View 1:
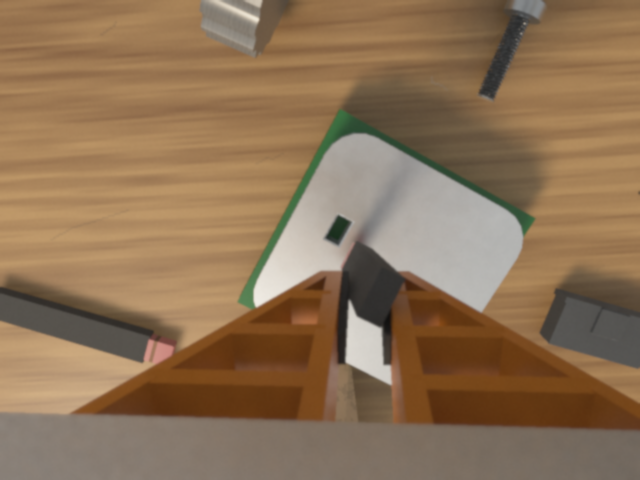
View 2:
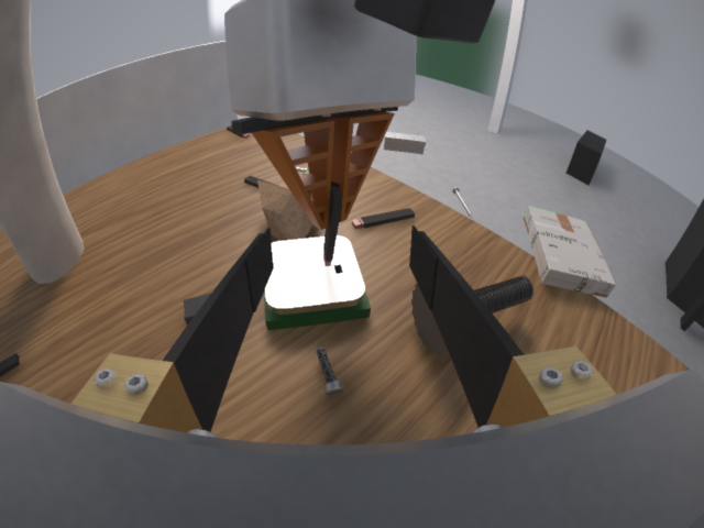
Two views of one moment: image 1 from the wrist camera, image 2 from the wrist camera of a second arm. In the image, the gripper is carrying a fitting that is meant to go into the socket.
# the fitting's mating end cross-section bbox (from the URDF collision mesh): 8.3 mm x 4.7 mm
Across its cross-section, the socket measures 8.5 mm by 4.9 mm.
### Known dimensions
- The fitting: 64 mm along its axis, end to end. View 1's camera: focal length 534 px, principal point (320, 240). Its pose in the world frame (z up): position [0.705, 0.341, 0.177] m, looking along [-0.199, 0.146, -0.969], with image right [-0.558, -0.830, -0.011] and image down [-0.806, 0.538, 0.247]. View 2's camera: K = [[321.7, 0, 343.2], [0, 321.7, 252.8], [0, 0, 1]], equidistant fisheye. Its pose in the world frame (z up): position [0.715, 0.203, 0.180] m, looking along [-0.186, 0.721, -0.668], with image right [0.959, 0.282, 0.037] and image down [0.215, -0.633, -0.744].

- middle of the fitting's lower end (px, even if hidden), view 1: (353, 258)
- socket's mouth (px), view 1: (338, 230)
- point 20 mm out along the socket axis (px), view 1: (340, 247)
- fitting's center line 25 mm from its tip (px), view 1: (361, 269)
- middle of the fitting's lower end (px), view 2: (326, 262)
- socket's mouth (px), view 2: (338, 268)
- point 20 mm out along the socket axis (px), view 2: (339, 247)
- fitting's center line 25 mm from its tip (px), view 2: (330, 238)
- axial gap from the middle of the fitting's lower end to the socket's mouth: 0.33 cm
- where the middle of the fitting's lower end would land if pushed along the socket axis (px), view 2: (326, 265)
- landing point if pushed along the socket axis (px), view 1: (352, 255)
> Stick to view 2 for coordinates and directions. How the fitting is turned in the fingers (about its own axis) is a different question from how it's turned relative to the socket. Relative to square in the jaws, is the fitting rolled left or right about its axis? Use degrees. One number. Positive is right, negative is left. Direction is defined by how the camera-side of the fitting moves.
-27
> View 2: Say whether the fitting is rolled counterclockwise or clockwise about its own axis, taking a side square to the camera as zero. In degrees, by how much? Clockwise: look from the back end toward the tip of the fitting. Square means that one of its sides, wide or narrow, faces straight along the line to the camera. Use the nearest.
Hard to tell from this view: probably between 0° and 31° counterclockwise. A closer look or another angle would help.
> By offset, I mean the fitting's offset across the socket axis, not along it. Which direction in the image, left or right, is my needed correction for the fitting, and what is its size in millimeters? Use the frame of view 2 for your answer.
Right, 8.3 mm
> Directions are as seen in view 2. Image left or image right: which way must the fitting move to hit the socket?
Image right
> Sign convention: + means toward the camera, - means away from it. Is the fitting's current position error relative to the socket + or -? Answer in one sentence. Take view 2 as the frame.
The error is -.
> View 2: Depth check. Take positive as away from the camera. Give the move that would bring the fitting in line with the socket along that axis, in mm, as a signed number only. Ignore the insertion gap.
-3.2
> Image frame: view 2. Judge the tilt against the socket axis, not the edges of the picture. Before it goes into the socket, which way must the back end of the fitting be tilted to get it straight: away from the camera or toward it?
The back end must be tilted 9° away from the camera.
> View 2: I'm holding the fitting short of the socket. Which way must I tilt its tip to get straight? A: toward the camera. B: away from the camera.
A
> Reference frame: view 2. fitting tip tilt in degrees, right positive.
-5
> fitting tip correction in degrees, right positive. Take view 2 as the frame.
5
